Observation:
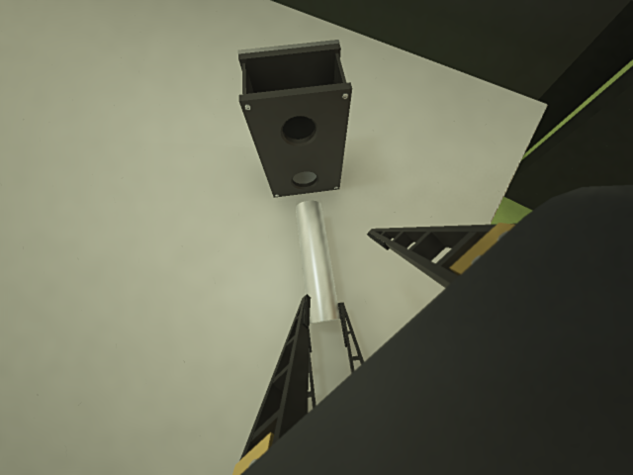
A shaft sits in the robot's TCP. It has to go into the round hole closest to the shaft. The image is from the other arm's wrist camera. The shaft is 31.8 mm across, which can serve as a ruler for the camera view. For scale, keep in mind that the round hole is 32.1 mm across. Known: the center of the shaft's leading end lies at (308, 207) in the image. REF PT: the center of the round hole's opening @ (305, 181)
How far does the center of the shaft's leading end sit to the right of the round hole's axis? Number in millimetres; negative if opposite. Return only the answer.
0.0
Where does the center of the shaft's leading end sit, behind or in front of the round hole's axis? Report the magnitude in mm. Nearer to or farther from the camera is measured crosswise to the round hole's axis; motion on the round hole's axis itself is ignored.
0.0 mm
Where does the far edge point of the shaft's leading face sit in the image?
(309, 213)
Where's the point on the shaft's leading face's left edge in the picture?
(295, 209)
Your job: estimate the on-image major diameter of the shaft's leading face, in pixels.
26 px
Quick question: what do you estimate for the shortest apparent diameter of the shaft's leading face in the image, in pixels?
13 px
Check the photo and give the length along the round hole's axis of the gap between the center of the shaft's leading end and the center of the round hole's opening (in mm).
38.8 mm
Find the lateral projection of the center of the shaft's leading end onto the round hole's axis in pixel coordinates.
(308, 207)
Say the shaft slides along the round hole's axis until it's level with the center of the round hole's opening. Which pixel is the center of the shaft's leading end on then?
(305, 181)
